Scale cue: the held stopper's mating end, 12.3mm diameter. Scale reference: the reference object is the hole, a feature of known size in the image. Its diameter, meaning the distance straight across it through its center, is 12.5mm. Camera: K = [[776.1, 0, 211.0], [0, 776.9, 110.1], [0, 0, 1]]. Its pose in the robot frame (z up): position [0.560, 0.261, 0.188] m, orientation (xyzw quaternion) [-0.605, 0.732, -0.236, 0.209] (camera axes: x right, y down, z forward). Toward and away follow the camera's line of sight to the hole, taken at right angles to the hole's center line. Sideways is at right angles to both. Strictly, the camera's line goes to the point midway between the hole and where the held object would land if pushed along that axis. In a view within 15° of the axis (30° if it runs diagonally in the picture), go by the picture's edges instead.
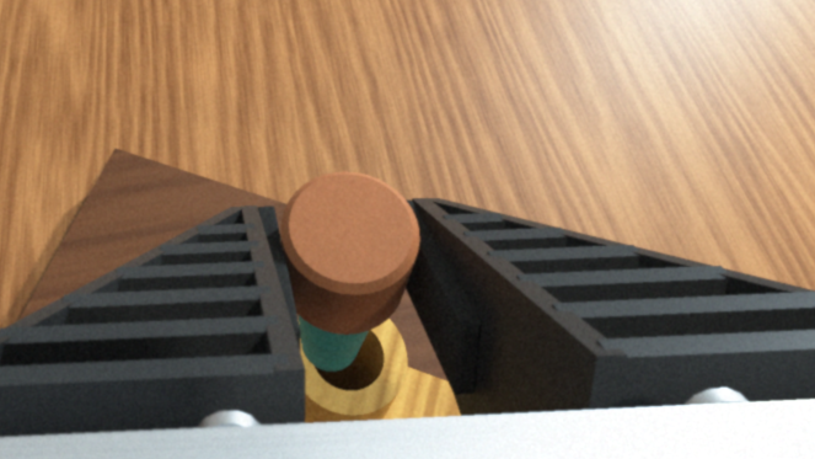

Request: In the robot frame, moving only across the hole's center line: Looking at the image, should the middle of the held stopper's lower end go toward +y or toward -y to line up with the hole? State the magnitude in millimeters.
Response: -y, 4 mm
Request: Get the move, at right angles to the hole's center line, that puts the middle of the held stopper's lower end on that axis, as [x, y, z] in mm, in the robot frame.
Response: [-0.5, -3.6, 0.0]
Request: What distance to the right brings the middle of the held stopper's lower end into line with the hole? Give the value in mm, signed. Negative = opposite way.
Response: 3
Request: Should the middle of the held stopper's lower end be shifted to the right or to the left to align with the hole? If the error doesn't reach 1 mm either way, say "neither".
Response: right
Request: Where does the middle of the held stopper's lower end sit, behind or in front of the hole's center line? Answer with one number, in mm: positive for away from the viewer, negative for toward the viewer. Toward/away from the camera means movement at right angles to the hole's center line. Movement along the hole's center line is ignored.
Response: -2
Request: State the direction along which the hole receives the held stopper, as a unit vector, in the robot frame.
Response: [0.00, 0.00, -1.00]
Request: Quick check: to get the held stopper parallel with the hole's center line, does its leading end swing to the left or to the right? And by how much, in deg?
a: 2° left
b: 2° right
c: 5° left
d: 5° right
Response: a
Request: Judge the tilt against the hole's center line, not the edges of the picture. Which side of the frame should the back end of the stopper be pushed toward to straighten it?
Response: Right
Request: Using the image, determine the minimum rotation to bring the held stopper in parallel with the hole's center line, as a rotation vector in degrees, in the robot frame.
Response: [2, 0, 0]
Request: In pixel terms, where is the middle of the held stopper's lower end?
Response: (329, 343)
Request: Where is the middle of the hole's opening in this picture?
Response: (347, 354)
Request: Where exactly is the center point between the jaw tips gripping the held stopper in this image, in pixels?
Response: (333, 232)
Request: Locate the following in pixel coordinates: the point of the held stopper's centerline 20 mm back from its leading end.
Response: (338, 294)
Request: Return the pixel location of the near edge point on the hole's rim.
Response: (337, 388)
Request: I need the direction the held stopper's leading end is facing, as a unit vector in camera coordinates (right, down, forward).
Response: [0.06, 0.60, 0.80]
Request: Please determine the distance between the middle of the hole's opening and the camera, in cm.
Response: 14.2 cm
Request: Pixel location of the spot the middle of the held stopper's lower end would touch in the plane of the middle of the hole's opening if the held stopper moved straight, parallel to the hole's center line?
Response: (326, 354)
